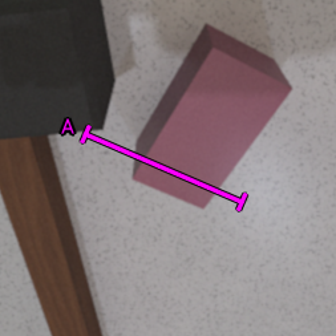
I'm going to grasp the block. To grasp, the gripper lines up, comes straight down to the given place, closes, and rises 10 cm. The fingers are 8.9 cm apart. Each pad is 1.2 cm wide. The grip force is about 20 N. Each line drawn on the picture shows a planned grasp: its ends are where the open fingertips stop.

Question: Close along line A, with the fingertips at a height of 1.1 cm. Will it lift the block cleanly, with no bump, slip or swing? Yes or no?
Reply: Yes
